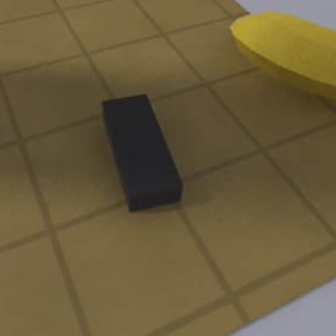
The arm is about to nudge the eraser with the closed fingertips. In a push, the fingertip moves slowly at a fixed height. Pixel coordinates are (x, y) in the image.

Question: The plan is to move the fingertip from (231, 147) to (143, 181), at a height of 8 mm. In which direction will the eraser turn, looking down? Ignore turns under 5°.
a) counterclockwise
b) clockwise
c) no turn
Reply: b

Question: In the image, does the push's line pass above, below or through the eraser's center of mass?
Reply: Below it

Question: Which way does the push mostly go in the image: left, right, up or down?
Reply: left
